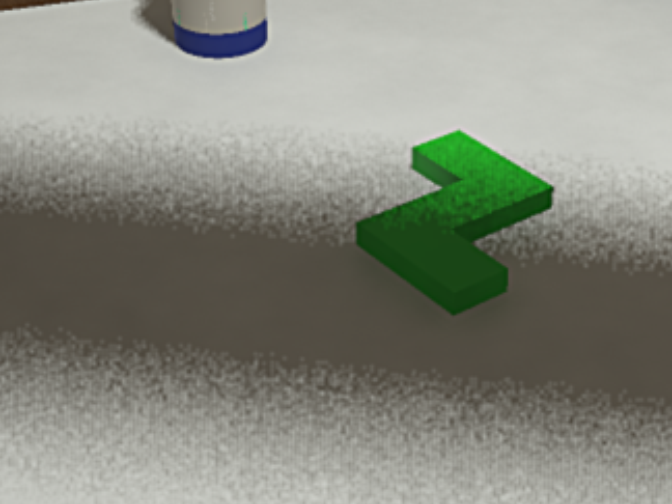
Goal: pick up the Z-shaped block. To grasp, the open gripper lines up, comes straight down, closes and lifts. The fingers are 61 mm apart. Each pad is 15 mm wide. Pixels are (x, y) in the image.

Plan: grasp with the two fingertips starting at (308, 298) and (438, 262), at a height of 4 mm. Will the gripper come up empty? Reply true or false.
true
